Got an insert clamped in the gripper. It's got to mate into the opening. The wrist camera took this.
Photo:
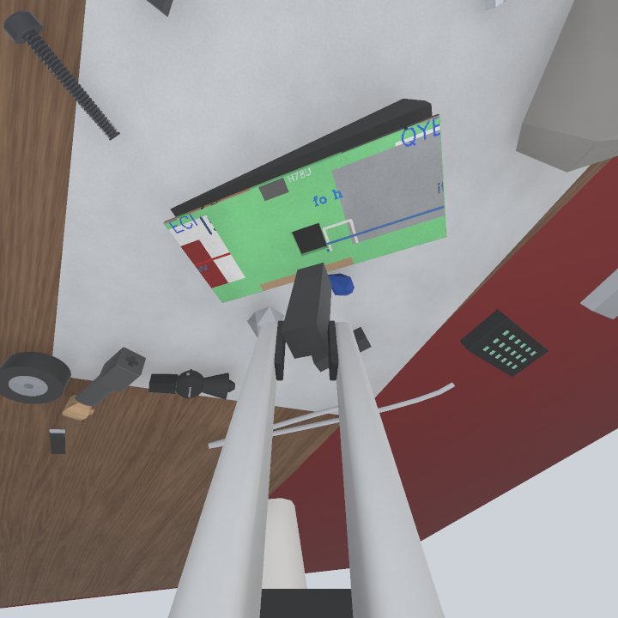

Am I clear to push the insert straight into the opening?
Not yet. Tilt the insert's tail end 4.8 degrees to the right and 7.1 degrees further from the camera, pivoting on its tip. Move the insert 2.4 mm to the left and 7.9 mm nearer to the camera. Then guide it straight in.

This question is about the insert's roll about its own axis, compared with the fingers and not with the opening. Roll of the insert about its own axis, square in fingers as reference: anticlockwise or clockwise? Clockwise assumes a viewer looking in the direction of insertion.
anticlockwise

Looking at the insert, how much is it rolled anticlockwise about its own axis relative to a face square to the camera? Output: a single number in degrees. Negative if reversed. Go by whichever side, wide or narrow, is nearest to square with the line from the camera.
26.3
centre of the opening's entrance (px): (309, 240)
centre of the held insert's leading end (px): (314, 277)
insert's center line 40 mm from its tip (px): (306, 330)
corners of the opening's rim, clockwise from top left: (290, 232), (318, 223), (327, 248), (301, 256)
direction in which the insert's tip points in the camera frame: [0.10, -0.58, 0.81]
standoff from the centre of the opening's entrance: 21.6 mm
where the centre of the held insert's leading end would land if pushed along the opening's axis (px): (314, 253)
